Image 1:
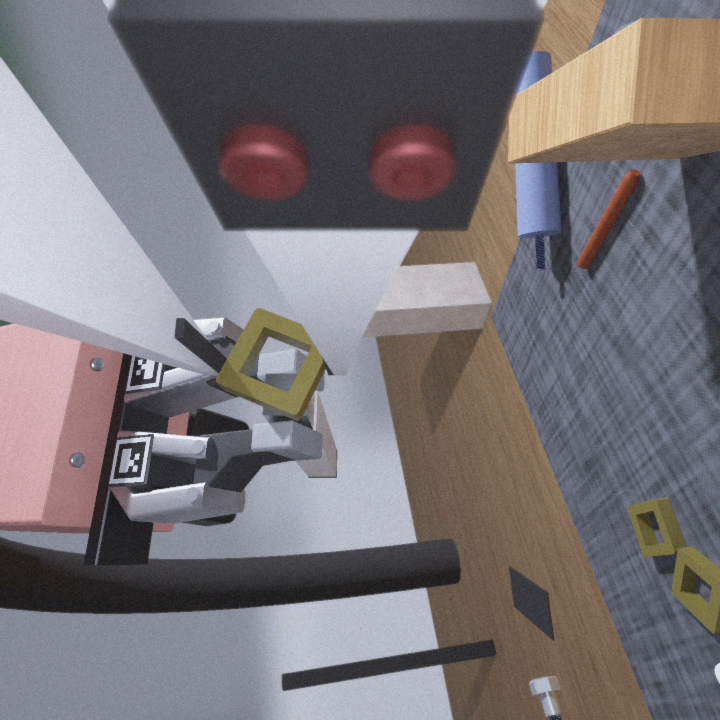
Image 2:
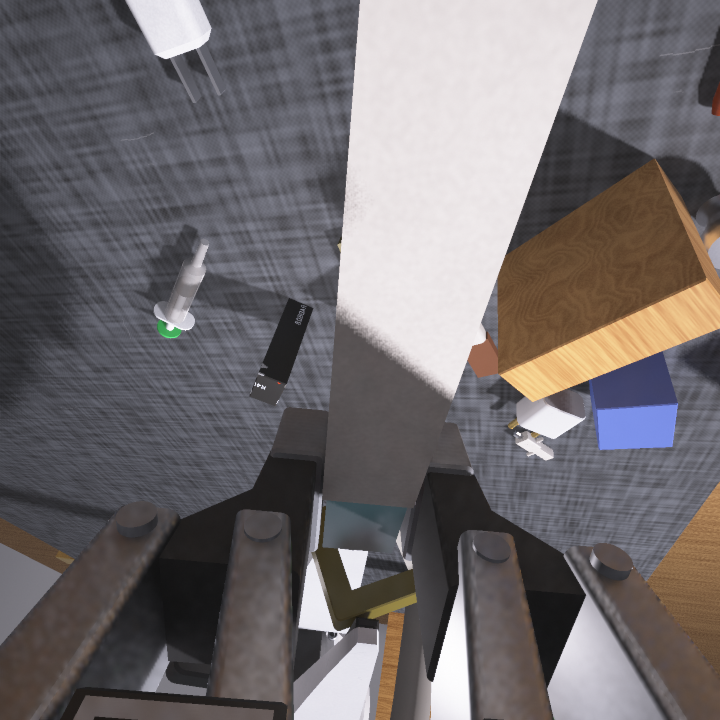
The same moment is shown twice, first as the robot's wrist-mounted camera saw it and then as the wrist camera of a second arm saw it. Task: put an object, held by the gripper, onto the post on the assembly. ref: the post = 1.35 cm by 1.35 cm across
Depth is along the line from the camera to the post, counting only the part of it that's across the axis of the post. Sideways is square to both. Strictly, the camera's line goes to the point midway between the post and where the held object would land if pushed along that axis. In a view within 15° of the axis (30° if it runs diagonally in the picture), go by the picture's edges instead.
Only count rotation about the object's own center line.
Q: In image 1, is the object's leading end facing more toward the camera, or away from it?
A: away
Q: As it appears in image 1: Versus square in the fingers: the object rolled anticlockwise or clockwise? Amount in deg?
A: 23 degrees clockwise
